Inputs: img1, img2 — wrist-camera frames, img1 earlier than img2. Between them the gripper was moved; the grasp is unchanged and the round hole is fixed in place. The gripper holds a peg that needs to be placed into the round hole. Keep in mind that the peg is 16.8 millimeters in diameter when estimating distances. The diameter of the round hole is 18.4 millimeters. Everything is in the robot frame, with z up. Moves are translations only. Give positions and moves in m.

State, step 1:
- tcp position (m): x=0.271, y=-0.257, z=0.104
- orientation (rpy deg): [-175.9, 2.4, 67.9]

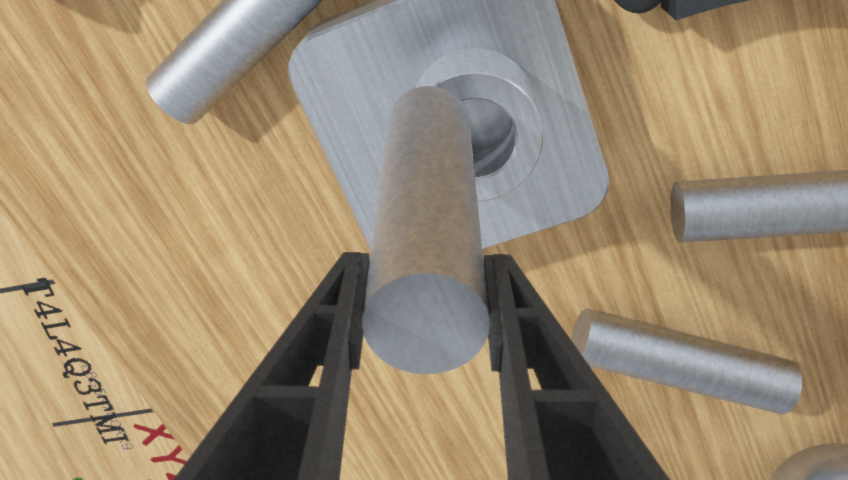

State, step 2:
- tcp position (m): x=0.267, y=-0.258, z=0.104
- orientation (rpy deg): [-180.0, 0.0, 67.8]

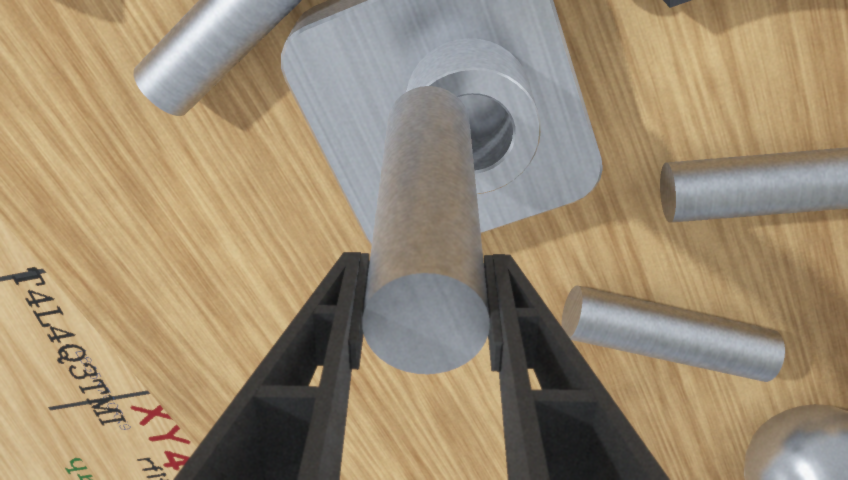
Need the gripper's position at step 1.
x=0.271, y=-0.257, z=0.104

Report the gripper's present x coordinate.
0.267 m

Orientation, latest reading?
[-180.0, 0.0, 67.8]
